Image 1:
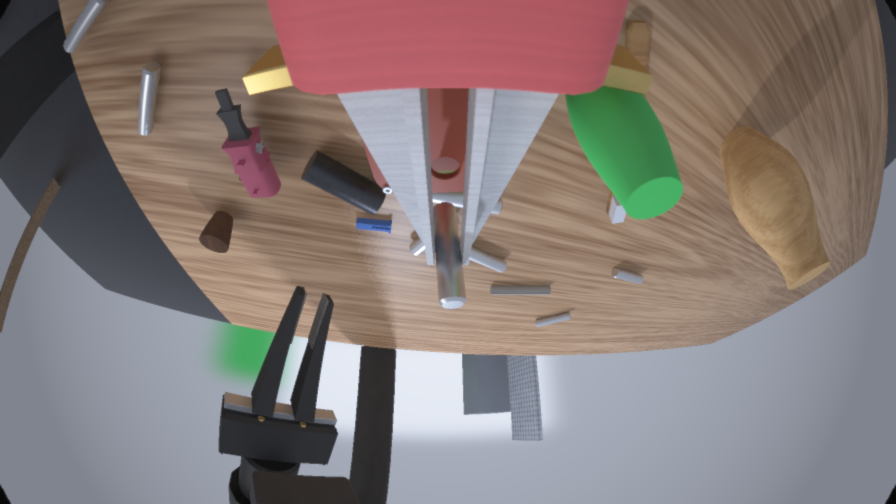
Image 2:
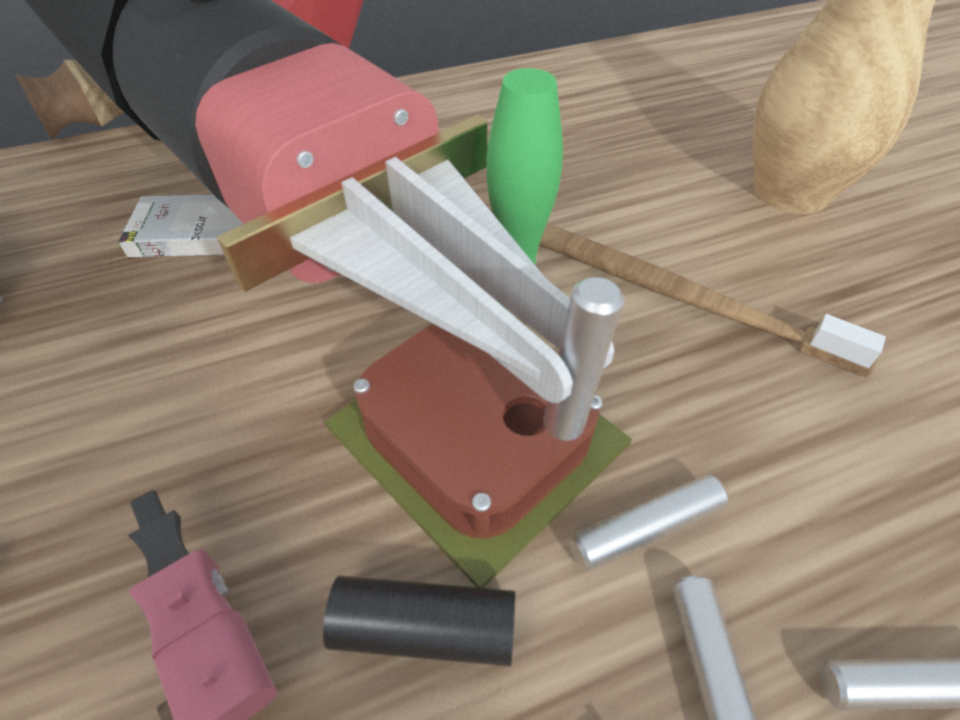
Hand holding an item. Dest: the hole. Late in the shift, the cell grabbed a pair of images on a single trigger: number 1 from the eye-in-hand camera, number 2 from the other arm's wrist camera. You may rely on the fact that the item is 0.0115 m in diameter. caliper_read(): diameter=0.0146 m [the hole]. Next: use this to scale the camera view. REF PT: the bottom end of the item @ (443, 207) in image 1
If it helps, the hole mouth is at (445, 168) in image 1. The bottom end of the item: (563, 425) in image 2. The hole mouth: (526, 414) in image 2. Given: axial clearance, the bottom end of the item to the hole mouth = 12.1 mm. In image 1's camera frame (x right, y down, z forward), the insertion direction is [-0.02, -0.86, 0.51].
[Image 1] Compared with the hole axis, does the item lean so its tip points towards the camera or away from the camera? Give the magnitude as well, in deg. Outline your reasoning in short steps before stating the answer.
If it were straight, the item would be seen about 51° from end-on
It's seen about 51° from end-on
Its tail end leans 51 - 51 = 0°
Answer: 0 degrees
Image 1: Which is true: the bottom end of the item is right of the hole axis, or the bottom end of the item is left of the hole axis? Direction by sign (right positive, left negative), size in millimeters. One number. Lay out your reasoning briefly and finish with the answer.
Tip at (443, 207), hole at (445, 168)
Gap along the axis ≈ 12.1 mm
Pushed straight in, it lands at (443, 189)
Its miss has a component of 1.9 px left
Scale that way ≈ 2.0 px/mm
Offset = 1.9 / 2.0 = 1.0 mm
Answer: -1.0
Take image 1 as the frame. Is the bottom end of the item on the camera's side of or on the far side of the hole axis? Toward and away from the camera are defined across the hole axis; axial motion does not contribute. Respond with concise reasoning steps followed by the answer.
Image 1: tip at (443, 207), hole at (445, 168)
Image 2: tip at (563, 425), hole at (526, 414)
Let g be the gap along the axis, d the offset away from image 1's camera, and s the offset to the right in image 1
s ≈ -0.9 mm
In image 1 it looks 19.1 mm out along the axis: 0.7 g + 0.72 d = 19.1
In image 2 it looks -1.9 mm out along the axis: 0.56 g - 0.55 d + 0.62 s = -1.9
Solving: g = 12.1 mm, d = 14.8 mm
Answer: Far side
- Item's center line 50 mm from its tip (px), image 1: (452, 302)
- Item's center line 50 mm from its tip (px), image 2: (598, 294)
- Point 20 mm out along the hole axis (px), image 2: (530, 375)
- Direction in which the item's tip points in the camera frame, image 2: [-0.05, 0.66, 0.75]
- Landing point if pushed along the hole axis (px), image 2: (558, 448)
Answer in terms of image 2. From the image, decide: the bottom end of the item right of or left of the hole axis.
Right
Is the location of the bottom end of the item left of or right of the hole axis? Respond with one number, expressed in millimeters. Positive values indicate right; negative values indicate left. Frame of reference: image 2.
11.1
